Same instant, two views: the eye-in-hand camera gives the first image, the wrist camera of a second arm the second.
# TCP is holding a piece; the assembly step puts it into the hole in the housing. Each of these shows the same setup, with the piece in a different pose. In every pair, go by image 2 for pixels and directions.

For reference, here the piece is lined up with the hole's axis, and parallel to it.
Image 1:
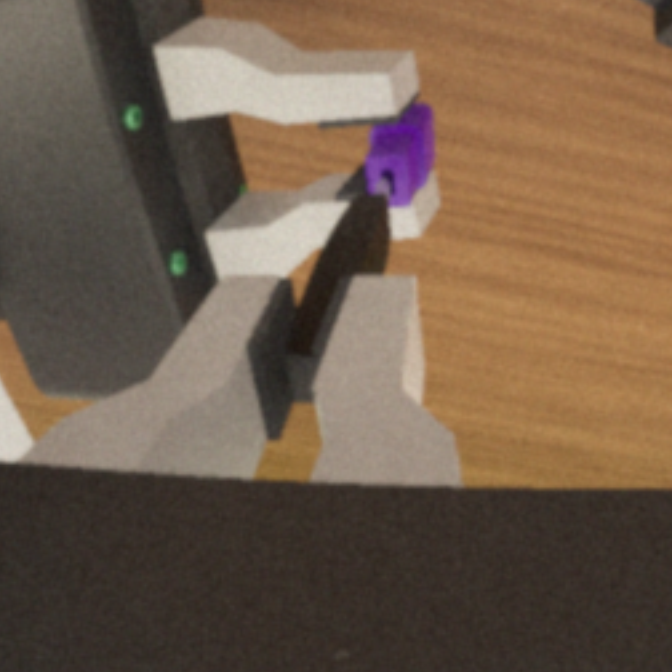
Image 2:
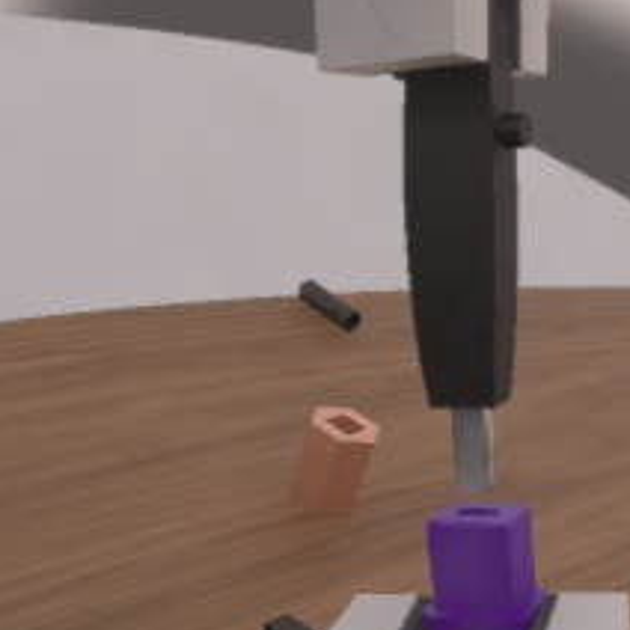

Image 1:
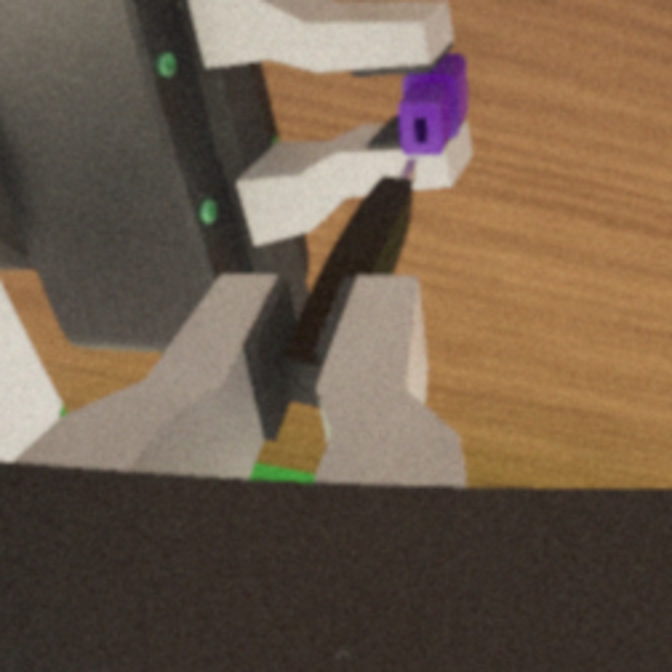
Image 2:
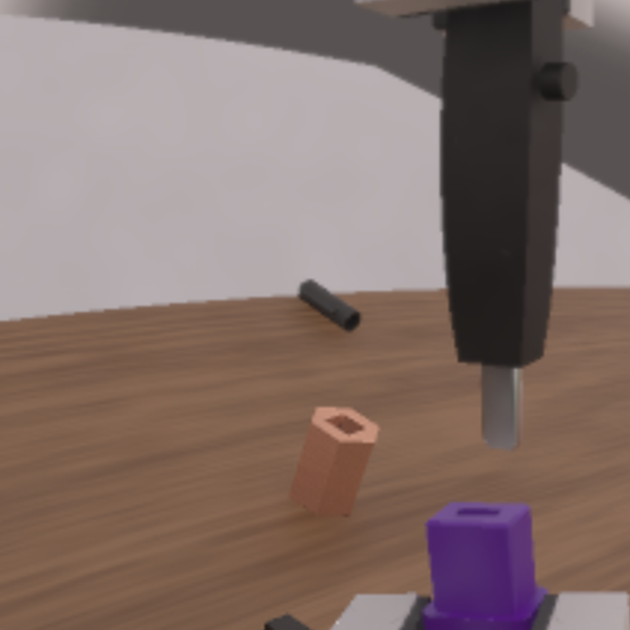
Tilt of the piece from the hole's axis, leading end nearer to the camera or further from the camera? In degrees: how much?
5 degrees further

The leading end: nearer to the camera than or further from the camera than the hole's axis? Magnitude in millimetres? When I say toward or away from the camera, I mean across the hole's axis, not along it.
1.6 mm nearer

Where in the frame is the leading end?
[502, 446]

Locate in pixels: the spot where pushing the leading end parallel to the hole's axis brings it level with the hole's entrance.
[507, 513]

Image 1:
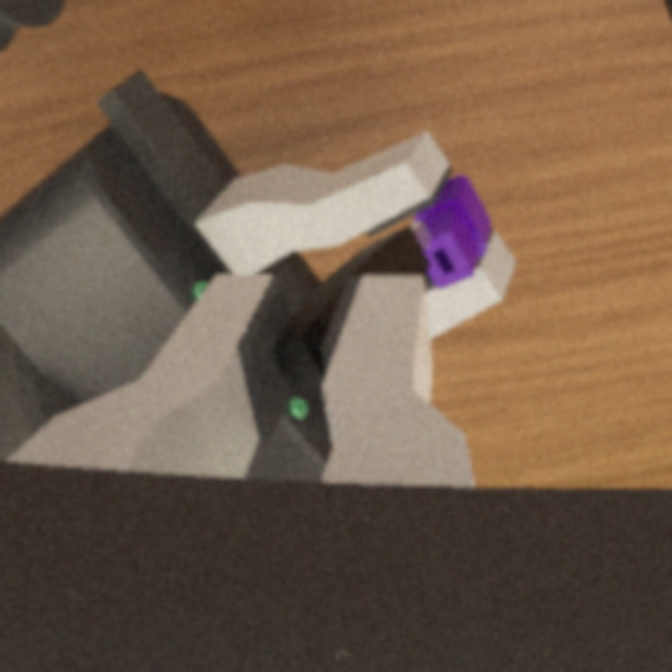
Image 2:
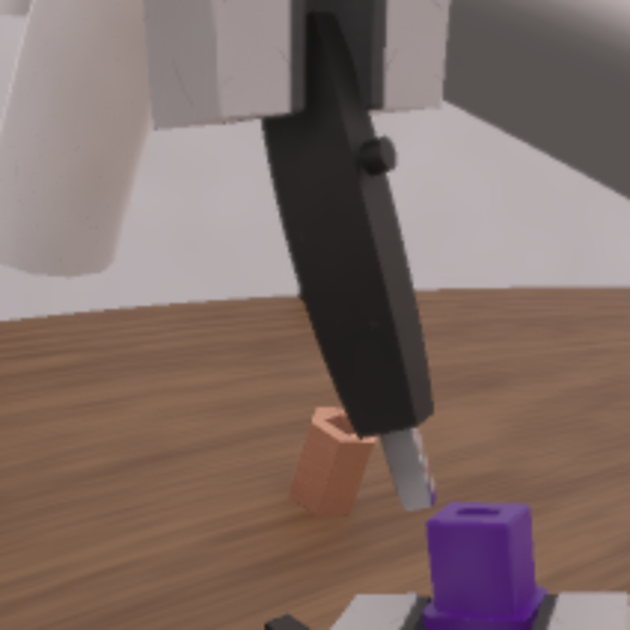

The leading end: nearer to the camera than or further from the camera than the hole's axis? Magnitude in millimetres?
2.8 mm further

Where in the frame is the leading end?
[421, 506]

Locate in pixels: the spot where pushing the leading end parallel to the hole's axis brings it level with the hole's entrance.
[421, 511]
